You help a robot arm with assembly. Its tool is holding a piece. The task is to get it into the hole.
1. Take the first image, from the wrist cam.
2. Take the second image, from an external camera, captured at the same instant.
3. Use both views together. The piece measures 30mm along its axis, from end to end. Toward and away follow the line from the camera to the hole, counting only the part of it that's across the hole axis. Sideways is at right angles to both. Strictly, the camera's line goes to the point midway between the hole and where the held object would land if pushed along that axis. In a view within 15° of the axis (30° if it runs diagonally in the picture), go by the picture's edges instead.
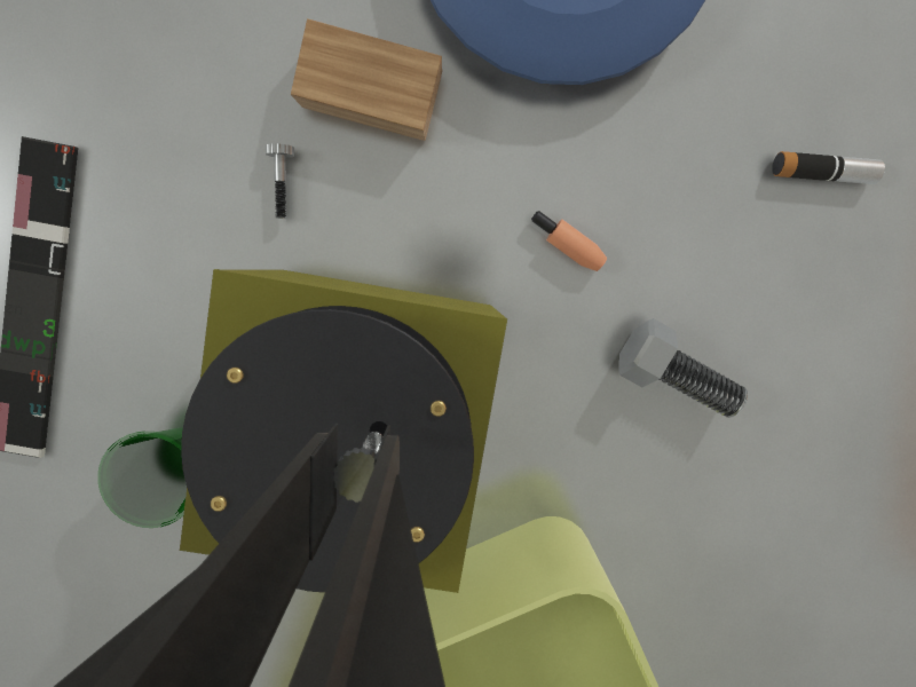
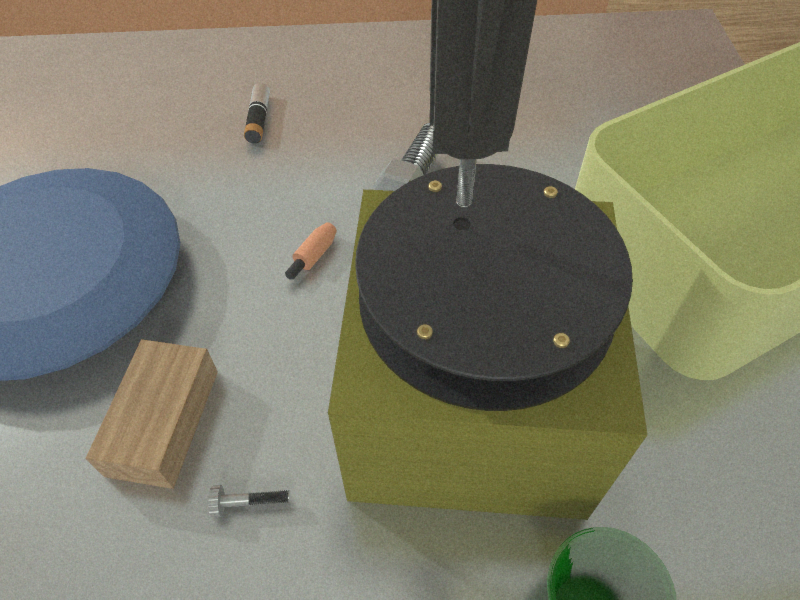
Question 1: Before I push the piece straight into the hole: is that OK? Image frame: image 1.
Yes. It's lined up and straight, so guide it straight in.
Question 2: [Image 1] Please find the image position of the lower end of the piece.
[375, 440]
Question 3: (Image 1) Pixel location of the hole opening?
[379, 430]
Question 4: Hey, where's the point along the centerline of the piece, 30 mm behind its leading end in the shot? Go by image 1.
[359, 476]
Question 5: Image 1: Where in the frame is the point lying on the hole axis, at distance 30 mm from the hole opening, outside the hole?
[365, 462]
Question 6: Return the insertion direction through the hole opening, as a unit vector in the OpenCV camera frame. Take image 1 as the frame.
[-0.01, -0.12, 0.99]
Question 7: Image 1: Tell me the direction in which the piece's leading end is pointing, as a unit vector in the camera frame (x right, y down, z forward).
[-0.01, -0.12, 0.99]
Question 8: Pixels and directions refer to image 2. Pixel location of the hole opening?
[461, 223]
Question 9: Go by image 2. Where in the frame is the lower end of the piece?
[464, 202]
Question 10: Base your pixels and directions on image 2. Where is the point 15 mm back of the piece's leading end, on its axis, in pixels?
[467, 166]
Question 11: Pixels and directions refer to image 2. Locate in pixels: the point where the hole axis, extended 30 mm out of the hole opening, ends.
[468, 153]
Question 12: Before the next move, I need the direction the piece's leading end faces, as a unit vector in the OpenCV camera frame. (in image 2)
[0.01, 0.58, 0.81]
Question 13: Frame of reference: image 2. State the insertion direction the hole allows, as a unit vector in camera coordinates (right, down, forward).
[0.01, 0.58, 0.81]
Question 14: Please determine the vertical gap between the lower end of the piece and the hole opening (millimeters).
10.0 mm
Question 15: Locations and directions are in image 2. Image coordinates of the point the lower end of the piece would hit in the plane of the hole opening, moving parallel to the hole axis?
[461, 223]
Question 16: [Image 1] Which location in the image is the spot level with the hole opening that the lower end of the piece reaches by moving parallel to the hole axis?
[379, 430]
